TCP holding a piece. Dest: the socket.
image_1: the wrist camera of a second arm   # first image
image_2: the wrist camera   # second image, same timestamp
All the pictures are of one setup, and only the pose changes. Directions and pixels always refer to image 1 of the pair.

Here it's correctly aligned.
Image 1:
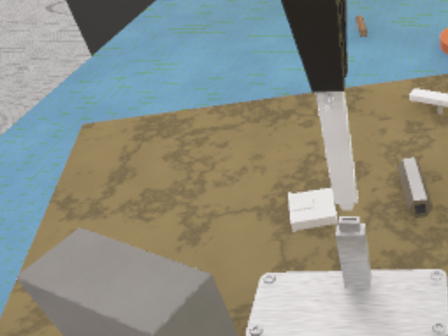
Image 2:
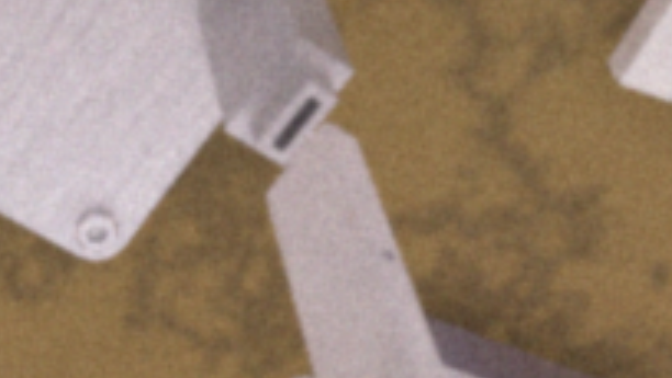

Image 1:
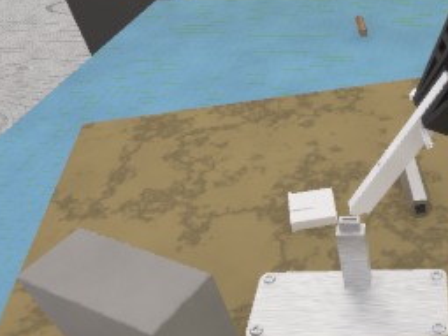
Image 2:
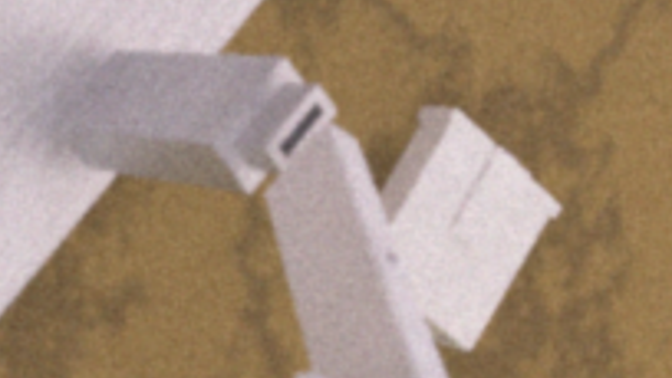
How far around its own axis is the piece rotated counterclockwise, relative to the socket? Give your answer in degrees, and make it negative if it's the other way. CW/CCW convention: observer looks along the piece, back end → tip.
+17
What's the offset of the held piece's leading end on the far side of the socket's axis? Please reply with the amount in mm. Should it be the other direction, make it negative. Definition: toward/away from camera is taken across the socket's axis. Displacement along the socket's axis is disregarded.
-0.5

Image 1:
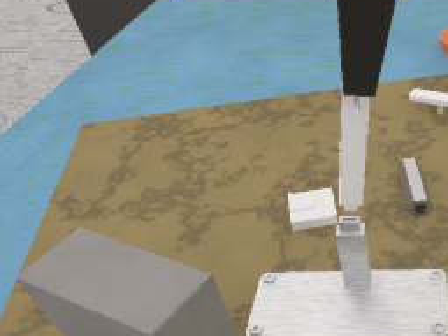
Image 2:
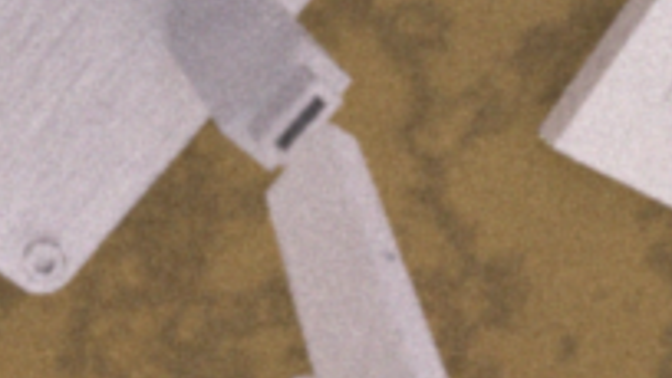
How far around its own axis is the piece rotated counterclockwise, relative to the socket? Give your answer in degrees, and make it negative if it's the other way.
+7
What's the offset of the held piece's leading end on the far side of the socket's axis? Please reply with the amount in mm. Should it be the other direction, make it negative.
-0.2
